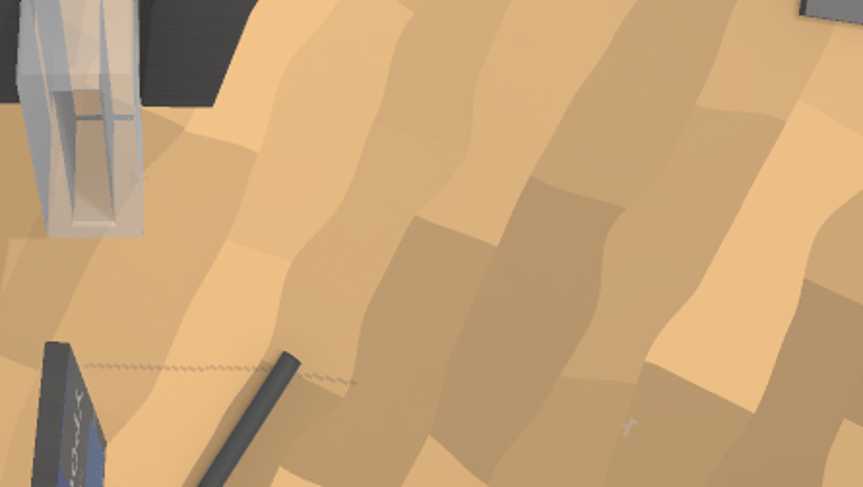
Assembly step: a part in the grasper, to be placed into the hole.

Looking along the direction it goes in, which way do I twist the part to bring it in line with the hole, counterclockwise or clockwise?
Twist it 4.0° clockwise.

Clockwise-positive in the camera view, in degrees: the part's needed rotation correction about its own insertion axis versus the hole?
4.0°

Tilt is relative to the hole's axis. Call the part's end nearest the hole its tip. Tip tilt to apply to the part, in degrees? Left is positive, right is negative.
+3.2°
